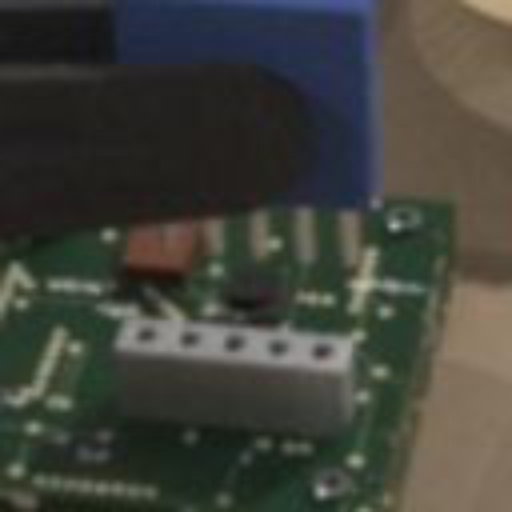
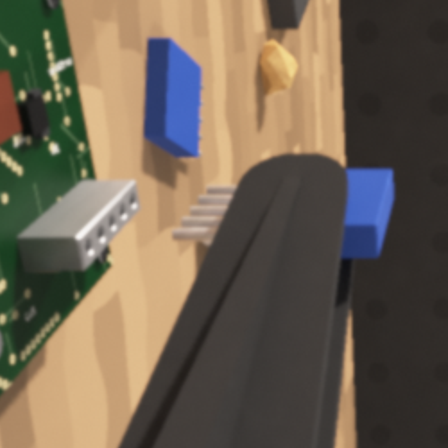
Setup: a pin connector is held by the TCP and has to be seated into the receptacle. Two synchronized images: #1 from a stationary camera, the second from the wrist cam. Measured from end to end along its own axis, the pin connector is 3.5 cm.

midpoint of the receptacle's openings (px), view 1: (232, 342)
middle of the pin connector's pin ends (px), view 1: (259, 253)
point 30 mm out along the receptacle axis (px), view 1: (217, 126)
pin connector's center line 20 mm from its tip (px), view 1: (250, 105)
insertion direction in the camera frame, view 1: [0.02, 0.77, 0.64]
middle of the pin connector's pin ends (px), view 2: (191, 211)
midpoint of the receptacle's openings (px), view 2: (112, 222)
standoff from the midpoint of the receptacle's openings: 12.8 mm
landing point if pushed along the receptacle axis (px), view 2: (119, 211)
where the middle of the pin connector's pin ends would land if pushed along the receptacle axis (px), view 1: (264, 342)

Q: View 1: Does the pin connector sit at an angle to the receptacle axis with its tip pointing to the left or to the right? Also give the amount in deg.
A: 0°

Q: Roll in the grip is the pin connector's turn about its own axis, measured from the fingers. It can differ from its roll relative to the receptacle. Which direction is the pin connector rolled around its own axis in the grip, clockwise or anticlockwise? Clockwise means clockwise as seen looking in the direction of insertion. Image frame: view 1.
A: clockwise

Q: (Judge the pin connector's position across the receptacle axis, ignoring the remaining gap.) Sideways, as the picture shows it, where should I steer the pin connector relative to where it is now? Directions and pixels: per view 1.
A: Further left
